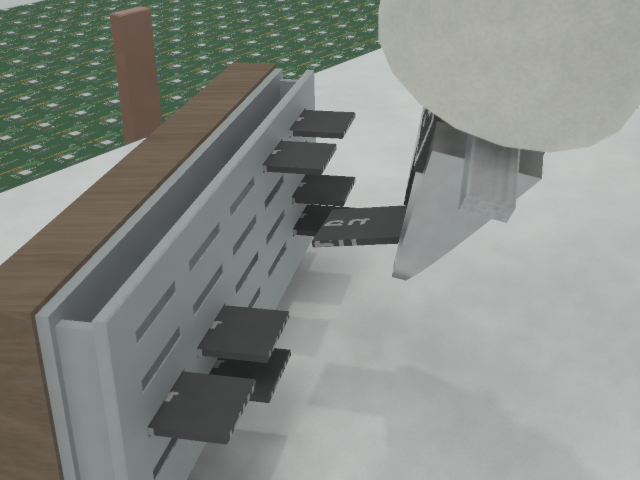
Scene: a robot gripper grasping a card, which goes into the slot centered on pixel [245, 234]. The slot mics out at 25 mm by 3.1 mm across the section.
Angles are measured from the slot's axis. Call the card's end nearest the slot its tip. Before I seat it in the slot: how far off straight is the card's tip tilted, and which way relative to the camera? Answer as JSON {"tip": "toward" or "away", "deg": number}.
{"tip": "away", "deg": 6.8}
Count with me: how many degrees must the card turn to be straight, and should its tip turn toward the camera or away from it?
6.8 degrees, toward the camera.
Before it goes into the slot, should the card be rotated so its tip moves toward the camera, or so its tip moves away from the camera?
It should be rotated so its tip moves toward the camera.
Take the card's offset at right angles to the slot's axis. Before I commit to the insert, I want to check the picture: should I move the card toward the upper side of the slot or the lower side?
Move it toward the lower side in the picture.
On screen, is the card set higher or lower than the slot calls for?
higher
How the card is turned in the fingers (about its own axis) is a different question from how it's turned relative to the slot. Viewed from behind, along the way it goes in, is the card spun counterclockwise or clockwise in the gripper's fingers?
clockwise
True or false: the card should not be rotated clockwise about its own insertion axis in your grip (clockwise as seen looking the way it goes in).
True
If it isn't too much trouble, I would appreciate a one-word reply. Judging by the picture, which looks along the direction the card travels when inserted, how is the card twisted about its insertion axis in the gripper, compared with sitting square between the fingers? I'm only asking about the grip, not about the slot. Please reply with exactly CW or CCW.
CW
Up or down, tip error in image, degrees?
Down 6.8°
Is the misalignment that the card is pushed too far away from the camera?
Yes
